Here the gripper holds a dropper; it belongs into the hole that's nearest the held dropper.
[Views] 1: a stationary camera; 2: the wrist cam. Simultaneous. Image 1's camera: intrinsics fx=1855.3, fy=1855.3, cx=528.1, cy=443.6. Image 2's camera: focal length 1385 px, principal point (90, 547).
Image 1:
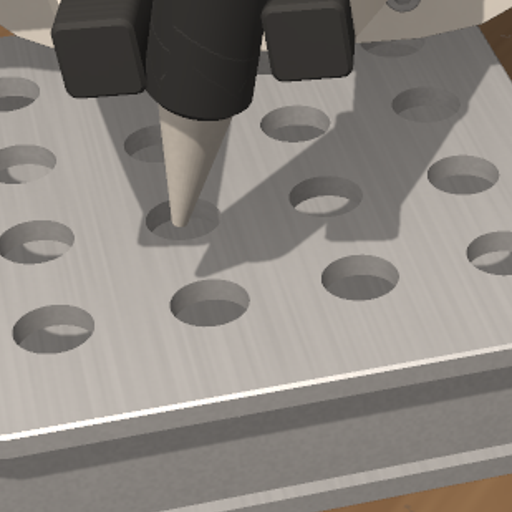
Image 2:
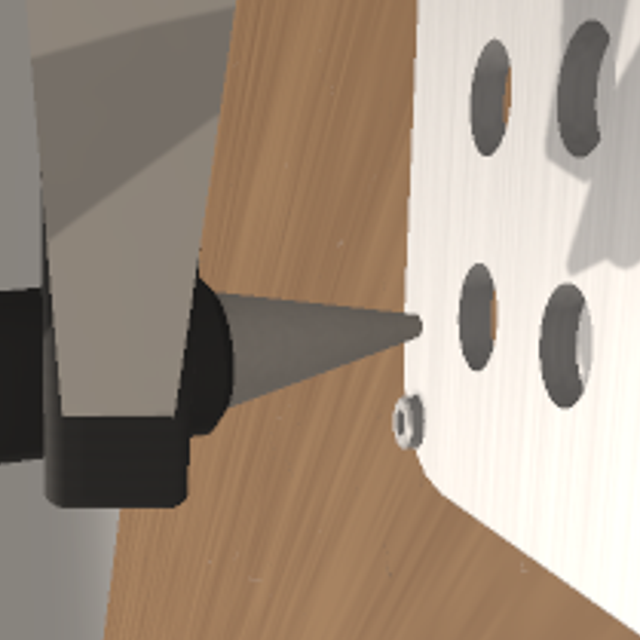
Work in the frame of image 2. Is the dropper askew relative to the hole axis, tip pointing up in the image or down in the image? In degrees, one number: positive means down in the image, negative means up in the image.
-5
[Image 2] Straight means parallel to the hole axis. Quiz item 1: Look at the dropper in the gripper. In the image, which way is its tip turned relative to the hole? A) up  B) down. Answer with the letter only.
A
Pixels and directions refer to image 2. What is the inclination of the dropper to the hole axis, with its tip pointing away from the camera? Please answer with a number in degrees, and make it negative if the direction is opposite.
11
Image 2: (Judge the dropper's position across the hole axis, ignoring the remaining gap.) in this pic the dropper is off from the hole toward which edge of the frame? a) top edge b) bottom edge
a
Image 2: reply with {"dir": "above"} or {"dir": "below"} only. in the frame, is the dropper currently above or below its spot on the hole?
{"dir": "above"}
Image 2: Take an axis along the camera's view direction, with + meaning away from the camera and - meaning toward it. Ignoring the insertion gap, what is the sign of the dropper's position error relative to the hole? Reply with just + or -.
+
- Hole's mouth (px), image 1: (209, 302)
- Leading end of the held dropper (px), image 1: (179, 222)
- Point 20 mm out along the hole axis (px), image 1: (192, 153)
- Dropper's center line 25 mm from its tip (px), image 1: (207, 24)
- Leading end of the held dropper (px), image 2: (416, 325)
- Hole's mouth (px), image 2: (565, 346)
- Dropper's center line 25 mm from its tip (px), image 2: (90, 367)
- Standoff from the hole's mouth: 10 mm
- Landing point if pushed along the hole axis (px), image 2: (554, 321)
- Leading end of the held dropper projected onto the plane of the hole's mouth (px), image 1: (189, 298)
